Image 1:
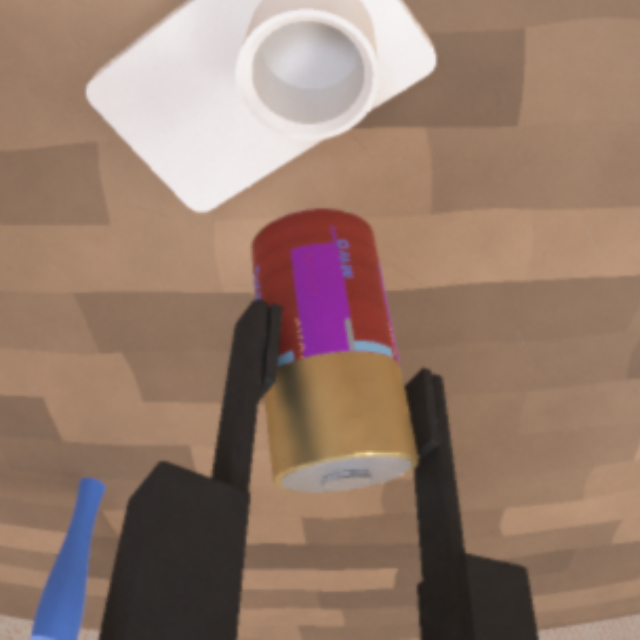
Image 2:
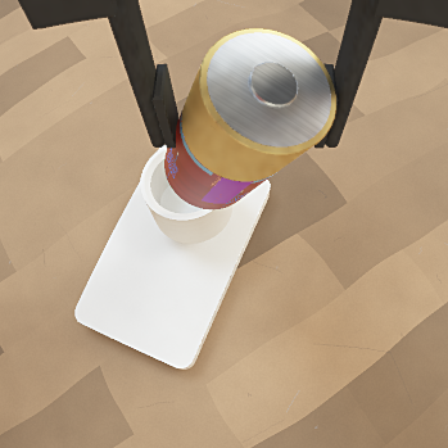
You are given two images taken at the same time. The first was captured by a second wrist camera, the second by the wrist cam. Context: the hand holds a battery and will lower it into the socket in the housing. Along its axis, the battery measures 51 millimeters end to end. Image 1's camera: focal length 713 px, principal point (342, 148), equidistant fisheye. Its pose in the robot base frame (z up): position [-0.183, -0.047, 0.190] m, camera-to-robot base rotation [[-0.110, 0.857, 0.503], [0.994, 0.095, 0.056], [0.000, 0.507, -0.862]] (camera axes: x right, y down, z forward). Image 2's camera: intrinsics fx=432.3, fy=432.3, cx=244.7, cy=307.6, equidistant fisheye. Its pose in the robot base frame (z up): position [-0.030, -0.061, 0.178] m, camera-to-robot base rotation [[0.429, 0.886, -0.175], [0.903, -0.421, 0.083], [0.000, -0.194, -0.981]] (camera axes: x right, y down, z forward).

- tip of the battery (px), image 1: (312, 243)
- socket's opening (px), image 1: (307, 77)
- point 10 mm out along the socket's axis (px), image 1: (305, 95)
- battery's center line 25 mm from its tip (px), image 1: (327, 351)
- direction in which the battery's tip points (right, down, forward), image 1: [-0.14, -0.76, 0.64]
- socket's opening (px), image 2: (185, 178)
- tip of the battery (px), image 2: (209, 165)
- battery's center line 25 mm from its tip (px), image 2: (233, 134)
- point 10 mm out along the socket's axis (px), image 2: (181, 165)
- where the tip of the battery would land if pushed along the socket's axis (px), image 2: (217, 217)
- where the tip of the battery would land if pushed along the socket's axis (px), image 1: (317, 151)

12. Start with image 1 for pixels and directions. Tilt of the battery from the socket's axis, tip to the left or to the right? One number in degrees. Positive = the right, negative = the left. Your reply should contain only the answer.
-10

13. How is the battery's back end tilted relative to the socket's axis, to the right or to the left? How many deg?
10° right

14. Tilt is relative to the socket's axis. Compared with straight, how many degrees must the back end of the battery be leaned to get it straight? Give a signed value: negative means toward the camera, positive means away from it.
-19°

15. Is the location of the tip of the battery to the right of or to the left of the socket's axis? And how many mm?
4.0 mm right

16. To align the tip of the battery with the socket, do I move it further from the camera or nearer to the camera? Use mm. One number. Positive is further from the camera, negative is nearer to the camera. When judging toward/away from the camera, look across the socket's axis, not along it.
-20.4

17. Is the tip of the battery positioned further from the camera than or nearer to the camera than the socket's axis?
further

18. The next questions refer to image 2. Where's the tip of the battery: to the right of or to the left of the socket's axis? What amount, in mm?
8.7 mm right

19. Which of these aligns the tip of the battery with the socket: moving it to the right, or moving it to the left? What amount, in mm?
8.7 mm left

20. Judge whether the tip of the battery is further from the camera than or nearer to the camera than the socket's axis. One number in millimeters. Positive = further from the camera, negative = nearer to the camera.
-18.9

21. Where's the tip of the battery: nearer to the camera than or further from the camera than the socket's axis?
nearer
